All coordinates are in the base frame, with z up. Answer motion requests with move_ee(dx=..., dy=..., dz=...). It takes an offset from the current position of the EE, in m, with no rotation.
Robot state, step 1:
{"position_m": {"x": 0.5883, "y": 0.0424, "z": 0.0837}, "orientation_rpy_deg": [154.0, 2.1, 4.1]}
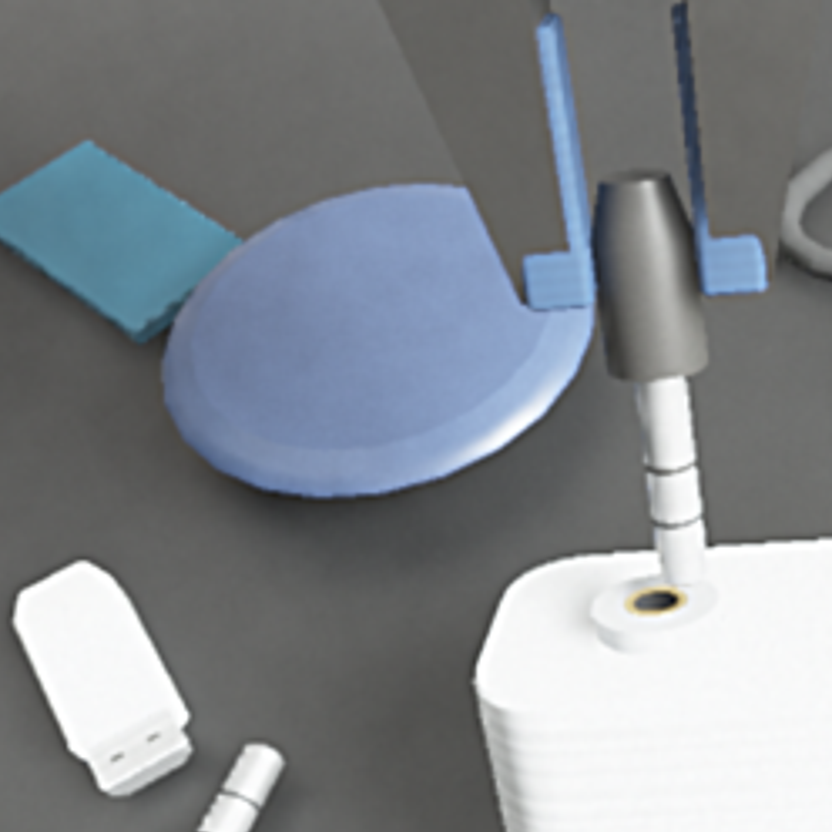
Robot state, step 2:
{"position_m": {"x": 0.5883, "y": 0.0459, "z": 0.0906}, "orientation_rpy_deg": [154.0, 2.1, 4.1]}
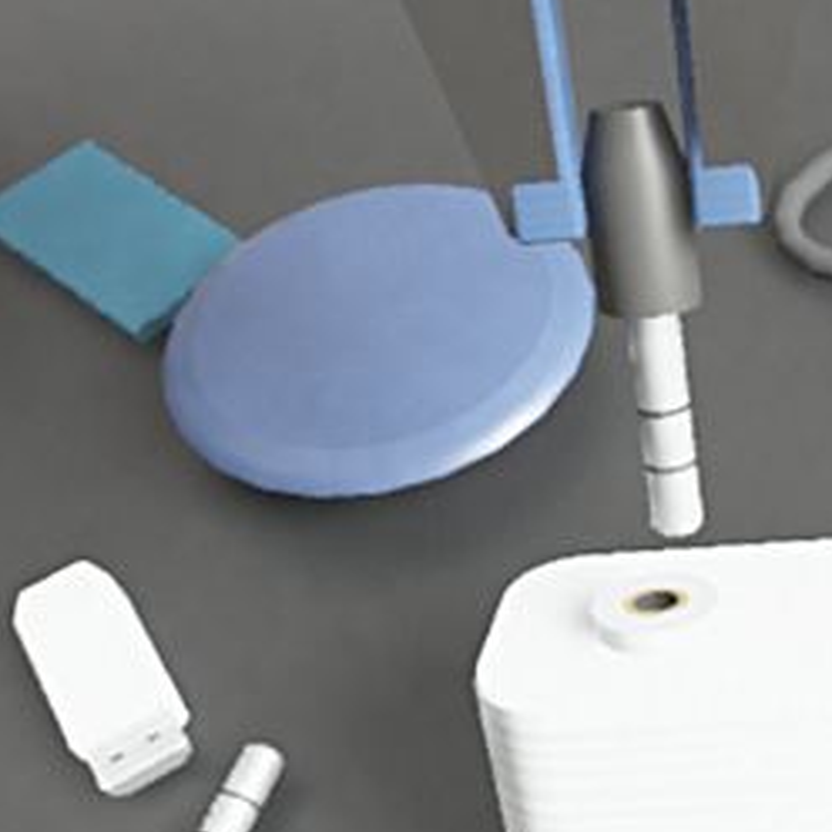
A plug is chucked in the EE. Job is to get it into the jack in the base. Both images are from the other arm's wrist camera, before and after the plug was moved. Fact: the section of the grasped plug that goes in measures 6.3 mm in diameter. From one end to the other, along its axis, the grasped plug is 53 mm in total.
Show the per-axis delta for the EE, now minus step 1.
{"x": 0.0000, "y": 0.0035, "z": 0.0069}

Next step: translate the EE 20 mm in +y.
move_ee(dx=0.0000, dy=0.0200, dz=0.0000)
